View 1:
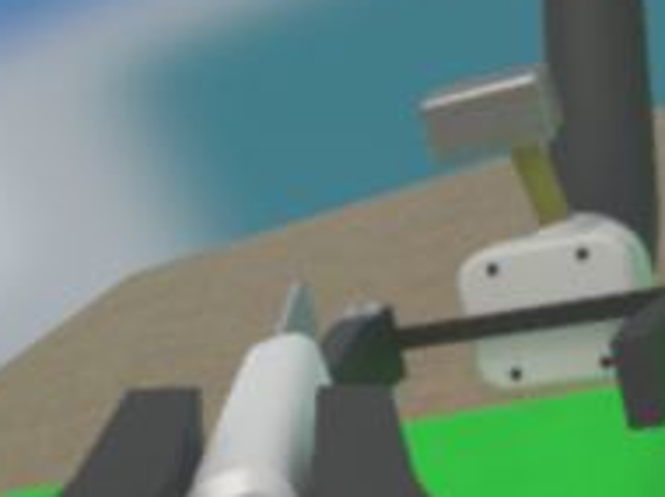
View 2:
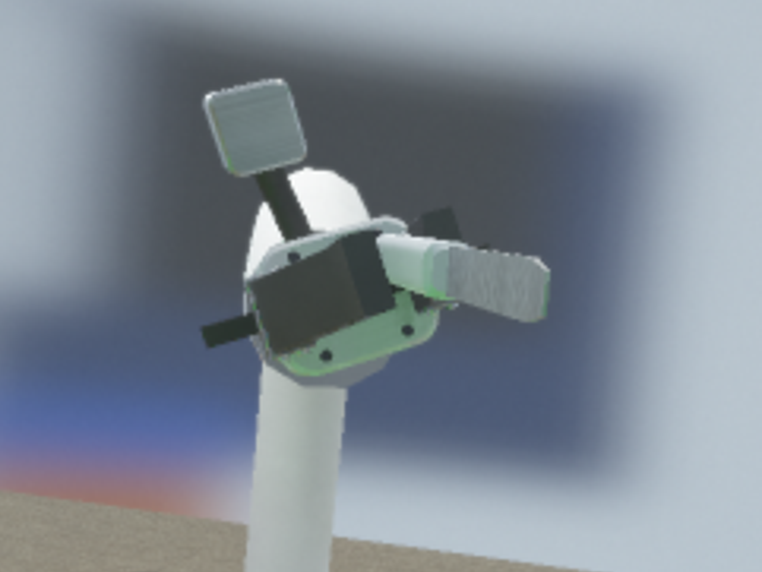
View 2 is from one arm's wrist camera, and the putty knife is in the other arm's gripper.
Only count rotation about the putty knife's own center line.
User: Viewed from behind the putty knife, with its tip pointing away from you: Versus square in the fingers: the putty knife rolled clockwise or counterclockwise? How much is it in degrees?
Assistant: Counterclockwise, 19.2°
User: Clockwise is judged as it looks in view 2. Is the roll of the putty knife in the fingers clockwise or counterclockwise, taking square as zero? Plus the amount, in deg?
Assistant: Clockwise, 19.2°
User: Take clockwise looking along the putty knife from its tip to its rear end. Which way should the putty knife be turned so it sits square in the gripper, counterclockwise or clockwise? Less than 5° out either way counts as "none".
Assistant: Counterclockwise
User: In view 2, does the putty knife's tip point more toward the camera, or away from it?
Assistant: Toward
